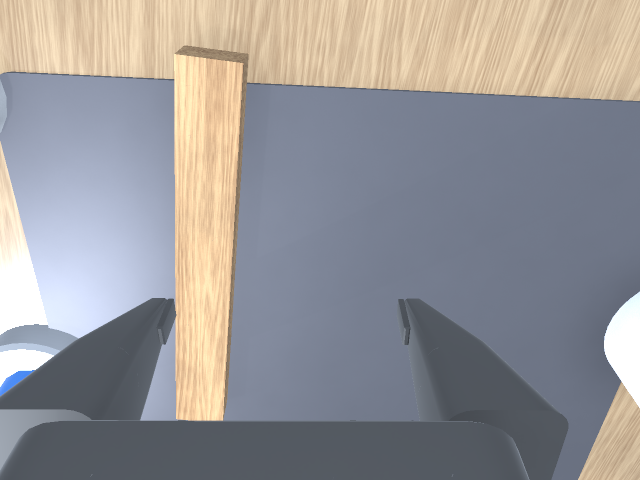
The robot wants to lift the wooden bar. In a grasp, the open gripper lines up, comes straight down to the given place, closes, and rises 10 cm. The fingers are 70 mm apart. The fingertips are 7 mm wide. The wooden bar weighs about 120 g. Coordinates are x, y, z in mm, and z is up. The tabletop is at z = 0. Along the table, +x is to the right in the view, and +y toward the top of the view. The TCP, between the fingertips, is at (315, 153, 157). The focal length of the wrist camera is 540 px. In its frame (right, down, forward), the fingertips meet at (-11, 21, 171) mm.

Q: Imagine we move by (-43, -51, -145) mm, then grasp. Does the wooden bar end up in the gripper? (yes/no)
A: yes
